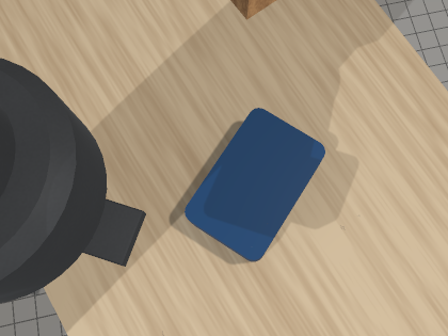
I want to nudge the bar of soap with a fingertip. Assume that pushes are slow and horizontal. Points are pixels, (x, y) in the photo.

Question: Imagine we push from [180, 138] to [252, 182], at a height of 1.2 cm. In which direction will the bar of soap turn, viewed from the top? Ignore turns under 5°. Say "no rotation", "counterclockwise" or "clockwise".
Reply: no rotation
